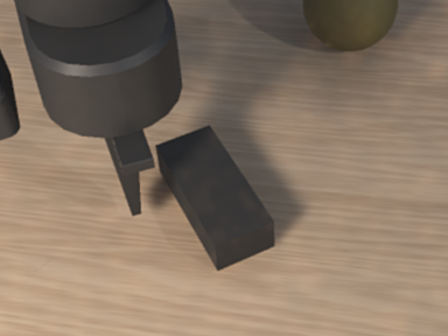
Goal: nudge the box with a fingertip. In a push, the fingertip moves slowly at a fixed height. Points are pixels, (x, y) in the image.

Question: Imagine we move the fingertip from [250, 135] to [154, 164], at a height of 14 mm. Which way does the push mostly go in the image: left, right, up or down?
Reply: left

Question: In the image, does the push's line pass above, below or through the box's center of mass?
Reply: Above it

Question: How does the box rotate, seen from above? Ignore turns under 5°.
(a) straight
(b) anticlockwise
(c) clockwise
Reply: b
